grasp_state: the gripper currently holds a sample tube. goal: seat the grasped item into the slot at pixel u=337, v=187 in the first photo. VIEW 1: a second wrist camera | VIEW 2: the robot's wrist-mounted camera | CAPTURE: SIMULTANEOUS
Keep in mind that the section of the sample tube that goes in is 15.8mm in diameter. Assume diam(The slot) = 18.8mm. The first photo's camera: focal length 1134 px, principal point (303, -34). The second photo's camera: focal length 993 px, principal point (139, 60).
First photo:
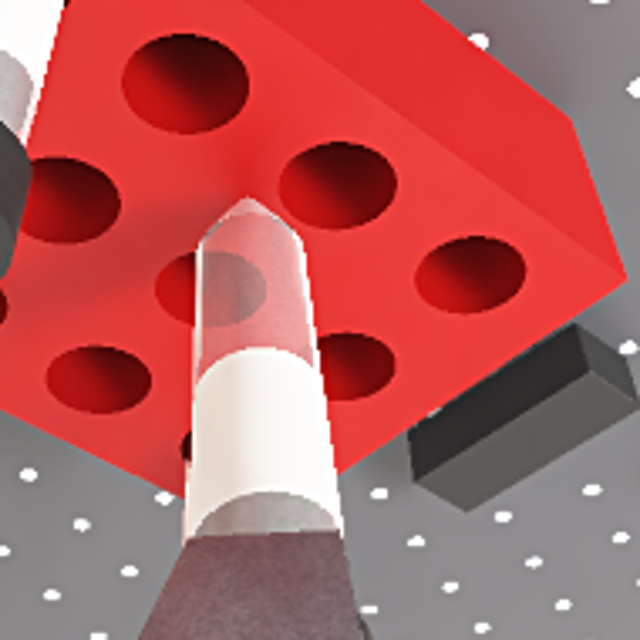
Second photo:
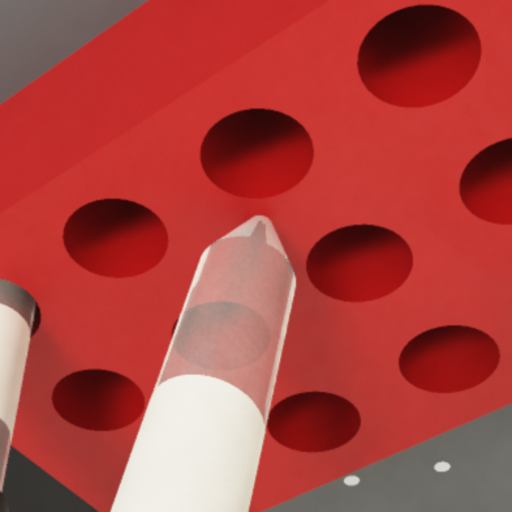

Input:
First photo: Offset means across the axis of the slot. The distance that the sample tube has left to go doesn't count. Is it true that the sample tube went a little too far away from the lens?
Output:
Yes
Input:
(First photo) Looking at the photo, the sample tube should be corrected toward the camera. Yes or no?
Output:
Yes
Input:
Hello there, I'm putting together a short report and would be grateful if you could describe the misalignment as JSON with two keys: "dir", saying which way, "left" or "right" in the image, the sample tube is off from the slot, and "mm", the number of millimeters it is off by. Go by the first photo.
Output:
{"dir": "left", "mm": 14.3}
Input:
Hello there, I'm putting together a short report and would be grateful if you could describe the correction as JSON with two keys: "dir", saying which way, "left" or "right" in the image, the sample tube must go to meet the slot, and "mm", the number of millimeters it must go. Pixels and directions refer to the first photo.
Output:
{"dir": "right", "mm": 14.3}
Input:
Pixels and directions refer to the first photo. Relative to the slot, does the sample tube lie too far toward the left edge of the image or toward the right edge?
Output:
It lies too far toward the left edge.
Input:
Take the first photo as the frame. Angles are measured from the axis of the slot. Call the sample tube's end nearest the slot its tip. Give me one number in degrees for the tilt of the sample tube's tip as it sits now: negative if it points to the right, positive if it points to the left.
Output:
+3°
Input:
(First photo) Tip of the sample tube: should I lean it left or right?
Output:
Right.
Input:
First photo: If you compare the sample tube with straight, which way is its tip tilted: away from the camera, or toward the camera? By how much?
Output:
Away from the camera, 13 degrees
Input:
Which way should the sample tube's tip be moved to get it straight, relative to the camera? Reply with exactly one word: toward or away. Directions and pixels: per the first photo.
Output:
toward
